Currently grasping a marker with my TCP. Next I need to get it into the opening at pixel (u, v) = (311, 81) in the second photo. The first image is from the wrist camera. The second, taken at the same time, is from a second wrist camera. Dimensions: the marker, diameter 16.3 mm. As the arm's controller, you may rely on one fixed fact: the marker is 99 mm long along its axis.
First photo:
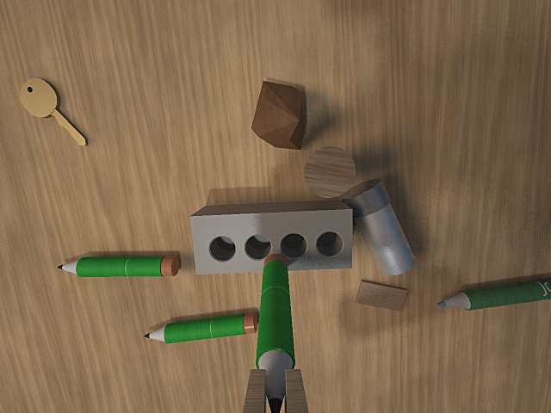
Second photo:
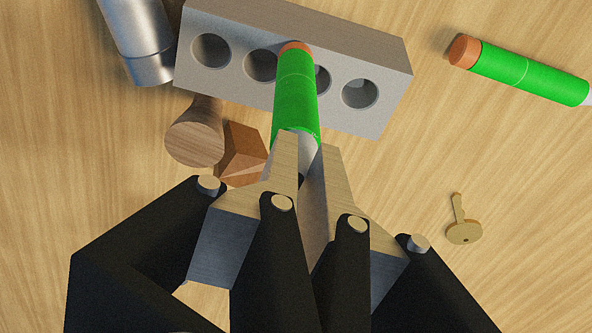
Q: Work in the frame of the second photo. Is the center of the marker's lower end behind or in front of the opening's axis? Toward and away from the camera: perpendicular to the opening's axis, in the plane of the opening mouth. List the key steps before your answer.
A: The second photo: leading end at (295, 58), opening at (311, 81)
The first photo: leading end at (275, 263), opening at (258, 247)
Let g be the gap along the axis, d the offset away from the second photo's camera, and s the offset to the right in the second photo
s ≈ -8.2 mm
In the second photo it looks -10.1 mm out along the axis: 0.52 g + 0.85 d + 0.03 s = -10.1
In the first photo it looks 8.1 mm out along the axis: 0.34 g - 0.81 d + 0.47 s = 8.1
Solving: g = 3.1 mm, d = -13.5 mm
Answer: In front
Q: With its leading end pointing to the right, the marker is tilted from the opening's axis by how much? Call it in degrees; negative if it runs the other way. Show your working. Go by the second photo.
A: Leading end at (295, 58)
50 mm back along its center line: (295, 108)
If it were straight, that would be at (290, 124)
The difference has a component of 4.8 px to the right
At about 2.7 px/mm, that's 4.8 / 2.7 = 1.8 mm
Its tail end leans asin(1.8 / 50) = 2° that way, so its leading end points to the left
Answer: -2
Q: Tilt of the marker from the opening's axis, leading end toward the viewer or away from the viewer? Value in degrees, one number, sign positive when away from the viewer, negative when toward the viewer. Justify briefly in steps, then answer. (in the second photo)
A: If it were straight, the marker would be seen about 29° from end-on
It's seen about 21° from end-on
Its tail end leans 29 - 21 = 8° toward the viewer, so its leading end points away from the viewer
Answer: 8
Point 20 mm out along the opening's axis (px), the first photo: (255, 258)
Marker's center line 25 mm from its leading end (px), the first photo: (275, 285)
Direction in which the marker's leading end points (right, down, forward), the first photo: [0.00, -0.32, 0.95]
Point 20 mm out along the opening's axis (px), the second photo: (311, 104)
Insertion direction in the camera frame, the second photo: [0.04, -0.68, 0.74]
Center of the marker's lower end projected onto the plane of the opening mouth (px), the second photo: (295, 55)
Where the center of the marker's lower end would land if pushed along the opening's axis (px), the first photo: (275, 261)
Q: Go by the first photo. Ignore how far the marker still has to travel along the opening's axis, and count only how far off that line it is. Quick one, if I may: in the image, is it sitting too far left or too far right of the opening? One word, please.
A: right
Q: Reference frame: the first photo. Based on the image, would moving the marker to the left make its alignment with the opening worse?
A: No
